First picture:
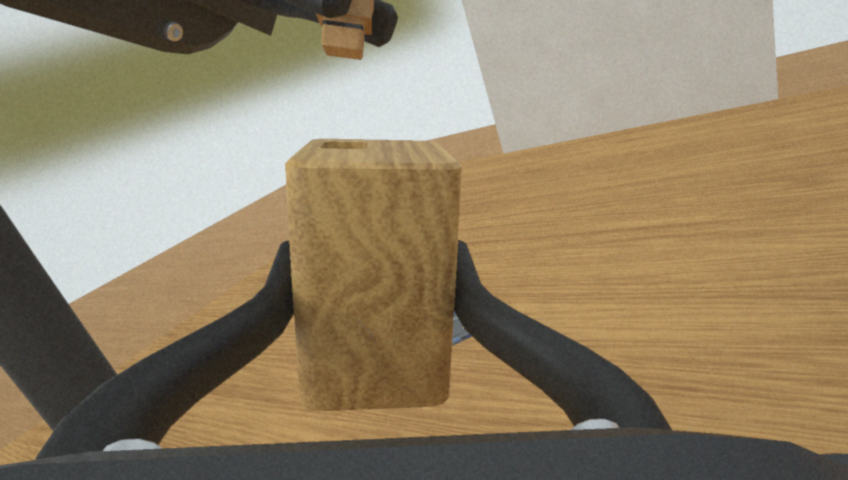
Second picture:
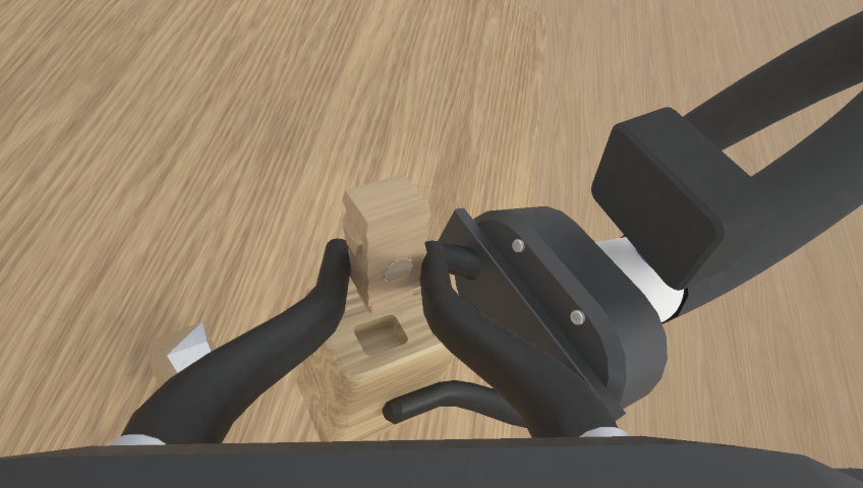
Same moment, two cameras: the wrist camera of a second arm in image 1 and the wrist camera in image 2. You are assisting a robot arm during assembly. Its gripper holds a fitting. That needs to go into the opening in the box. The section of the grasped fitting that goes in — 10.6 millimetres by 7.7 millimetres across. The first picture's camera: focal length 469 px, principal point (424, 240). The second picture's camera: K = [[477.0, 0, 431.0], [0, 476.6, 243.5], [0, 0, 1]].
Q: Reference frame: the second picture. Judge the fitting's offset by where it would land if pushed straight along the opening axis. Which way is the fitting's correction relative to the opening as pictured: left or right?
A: Right
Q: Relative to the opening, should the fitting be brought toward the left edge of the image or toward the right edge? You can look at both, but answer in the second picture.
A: It should be brought toward the right edge.
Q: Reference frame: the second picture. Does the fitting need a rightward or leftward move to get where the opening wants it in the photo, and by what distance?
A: Rightward, 2 mm
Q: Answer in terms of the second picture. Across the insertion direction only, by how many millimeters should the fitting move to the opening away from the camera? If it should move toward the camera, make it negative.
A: +2 mm
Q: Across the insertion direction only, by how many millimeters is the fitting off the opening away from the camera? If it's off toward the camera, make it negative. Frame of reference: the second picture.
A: -2 mm
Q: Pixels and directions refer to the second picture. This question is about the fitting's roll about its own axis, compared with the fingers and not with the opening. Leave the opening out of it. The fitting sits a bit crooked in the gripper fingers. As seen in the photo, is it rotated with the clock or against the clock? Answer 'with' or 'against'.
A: against
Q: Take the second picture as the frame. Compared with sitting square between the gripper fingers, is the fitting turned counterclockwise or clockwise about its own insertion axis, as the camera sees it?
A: Counterclockwise
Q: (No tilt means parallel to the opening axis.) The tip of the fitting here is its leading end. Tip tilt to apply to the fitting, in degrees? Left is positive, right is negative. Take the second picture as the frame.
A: +9°
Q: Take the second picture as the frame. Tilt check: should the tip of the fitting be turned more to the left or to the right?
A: left
